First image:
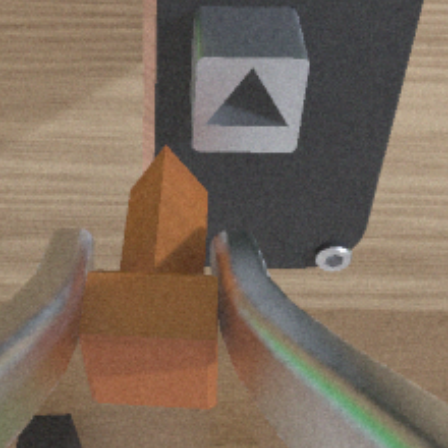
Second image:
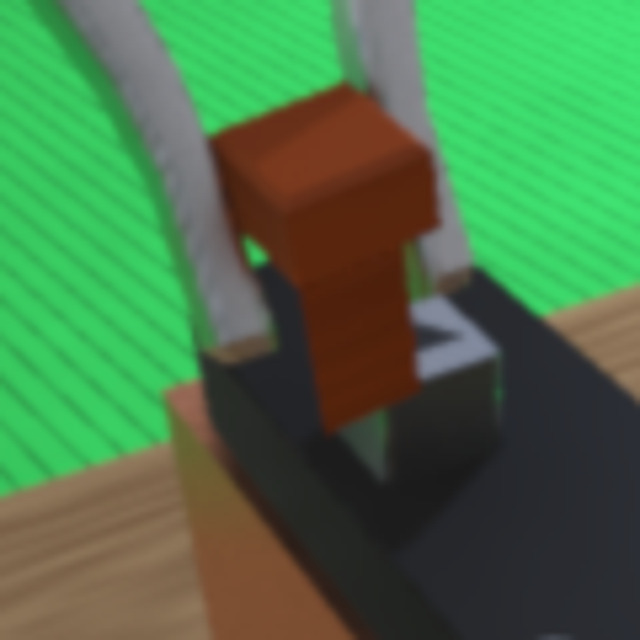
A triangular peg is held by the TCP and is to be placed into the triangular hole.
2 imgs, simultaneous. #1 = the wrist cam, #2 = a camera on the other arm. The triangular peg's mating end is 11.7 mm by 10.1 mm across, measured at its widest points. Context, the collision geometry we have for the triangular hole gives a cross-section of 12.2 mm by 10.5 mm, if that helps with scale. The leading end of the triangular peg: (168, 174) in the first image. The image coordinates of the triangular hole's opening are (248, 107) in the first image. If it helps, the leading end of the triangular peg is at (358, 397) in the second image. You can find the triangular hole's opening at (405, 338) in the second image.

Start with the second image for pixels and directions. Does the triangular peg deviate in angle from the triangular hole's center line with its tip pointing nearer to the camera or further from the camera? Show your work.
If it were straight, the triangular peg would be seen about 57° from end-on
It's seen about 50° from end-on
Its rear end leans 57 - 50 = 7° nearer to the camera, so its tip points further from the camera
Answer: further
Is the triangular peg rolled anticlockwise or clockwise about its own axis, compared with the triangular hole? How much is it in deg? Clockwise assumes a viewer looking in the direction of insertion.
anticlockwise, 3°
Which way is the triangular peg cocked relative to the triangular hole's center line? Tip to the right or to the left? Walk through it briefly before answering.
Tip at (358, 397)
30 mm back along its center line: (319, 151)
If it were straight, that would be at (326, 132)
The difference has a component of 8.8 px to the left
At about 10.64 px/mm, that's 8.8 / 10.64 = 0.8 mm
Its rear end leans asin(0.8 / 30) = 2° that way, so its tip points to the right
Answer: right
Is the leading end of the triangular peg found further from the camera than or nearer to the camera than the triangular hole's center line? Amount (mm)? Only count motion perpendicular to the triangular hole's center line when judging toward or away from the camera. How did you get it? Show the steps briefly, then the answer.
The second image: tip at (358, 397), triangular hole at (405, 338)
The first image: tip at (168, 174), triangular hole at (248, 107)
Let g be the gap along the axis, d the offset away from the second image's camera, and s the offset to the right in the second image
s ≈ -5.8 mm
In the second image it looks -5.7 mm out along the axis: 0.85 g + 0.52 d + 0.01 s = -5.7
In the first image it looks 8.4 mm out along the axis: 0.64 g - 0.64 d + 0.42 s = 8.4
Solving: g = 2.3 mm, d = -14.6 mm
Answer: nearer, 14.6 mm
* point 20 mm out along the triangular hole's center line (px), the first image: (262, 211)
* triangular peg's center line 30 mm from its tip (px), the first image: (150, 365)
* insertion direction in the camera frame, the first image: [0.02, -0.61, 0.79]
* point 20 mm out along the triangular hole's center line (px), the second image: (390, 175)
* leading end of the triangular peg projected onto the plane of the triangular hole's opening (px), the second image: (360, 415)
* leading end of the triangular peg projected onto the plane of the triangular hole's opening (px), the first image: (168, 164)
